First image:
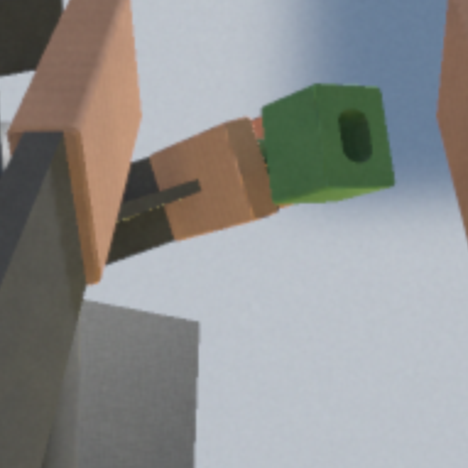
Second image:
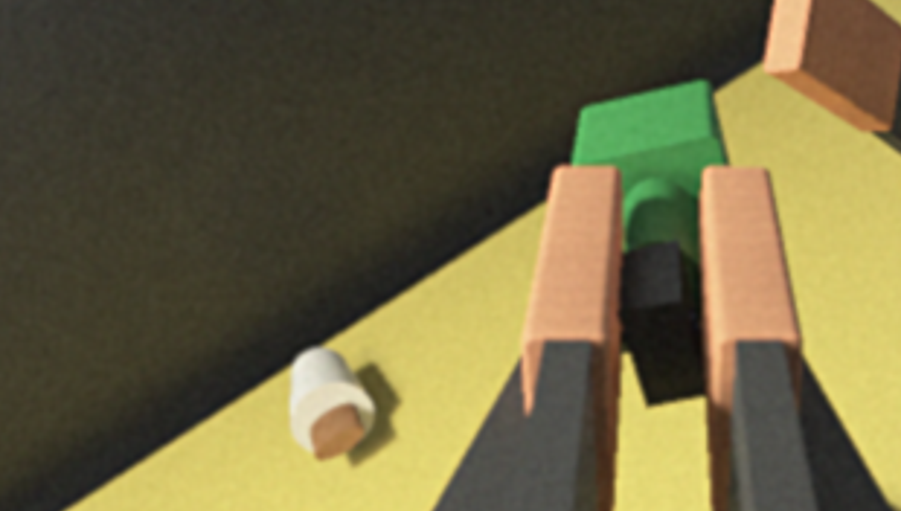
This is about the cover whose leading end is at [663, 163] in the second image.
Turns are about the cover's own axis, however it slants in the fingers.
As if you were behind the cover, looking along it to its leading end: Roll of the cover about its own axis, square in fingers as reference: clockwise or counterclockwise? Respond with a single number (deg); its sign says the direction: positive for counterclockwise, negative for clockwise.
13.7

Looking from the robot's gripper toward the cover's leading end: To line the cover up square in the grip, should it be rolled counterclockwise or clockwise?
clockwise

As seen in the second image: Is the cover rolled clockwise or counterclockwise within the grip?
counterclockwise
